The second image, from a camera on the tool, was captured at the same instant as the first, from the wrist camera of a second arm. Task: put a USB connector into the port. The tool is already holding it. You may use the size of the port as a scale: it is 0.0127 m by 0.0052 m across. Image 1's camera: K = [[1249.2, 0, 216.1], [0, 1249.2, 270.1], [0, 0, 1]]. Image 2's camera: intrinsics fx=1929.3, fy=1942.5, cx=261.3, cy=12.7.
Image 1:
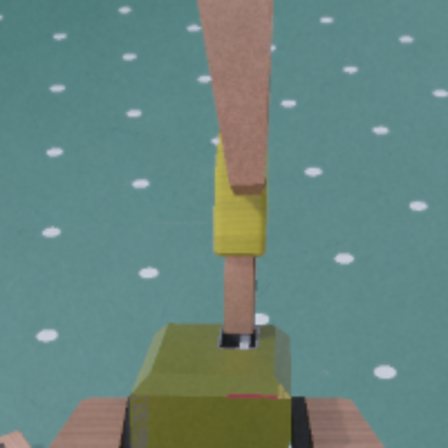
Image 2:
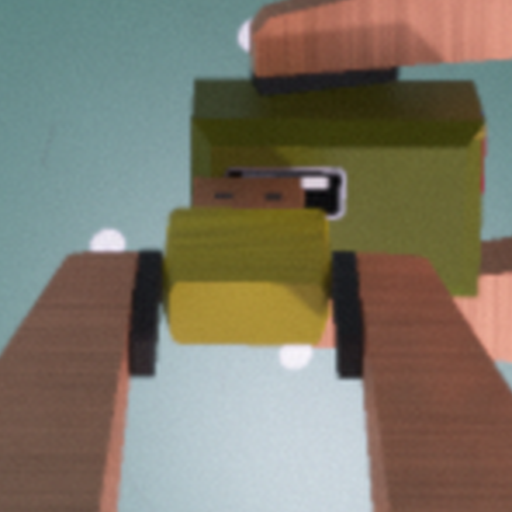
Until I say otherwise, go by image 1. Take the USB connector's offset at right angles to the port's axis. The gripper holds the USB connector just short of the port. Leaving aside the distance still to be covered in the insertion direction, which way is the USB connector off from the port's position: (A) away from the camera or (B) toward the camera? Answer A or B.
A

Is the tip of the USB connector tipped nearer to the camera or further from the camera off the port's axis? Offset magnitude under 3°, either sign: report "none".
none
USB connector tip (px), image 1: [240, 324]
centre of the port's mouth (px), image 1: [238, 337]
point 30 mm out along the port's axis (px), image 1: [241, 136]
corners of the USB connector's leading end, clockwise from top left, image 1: [227, 315], [255, 316], [254, 334], [223, 333]
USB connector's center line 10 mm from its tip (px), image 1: [241, 260]
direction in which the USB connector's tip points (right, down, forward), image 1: [-0.01, 0.98, 0.19]
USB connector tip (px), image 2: [248, 195]
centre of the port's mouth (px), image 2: [284, 192]
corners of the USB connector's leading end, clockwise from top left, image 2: [194, 175], [303, 177], [302, 215], [194, 213]
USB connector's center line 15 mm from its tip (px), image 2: [247, 251]
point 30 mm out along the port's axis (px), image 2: [288, 312]
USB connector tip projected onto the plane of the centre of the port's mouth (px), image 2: [248, 192]
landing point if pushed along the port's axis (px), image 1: [240, 331]

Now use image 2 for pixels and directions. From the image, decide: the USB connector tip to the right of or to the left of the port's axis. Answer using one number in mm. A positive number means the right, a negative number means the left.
-4.0

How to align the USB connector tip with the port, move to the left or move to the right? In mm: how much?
4.0 mm right
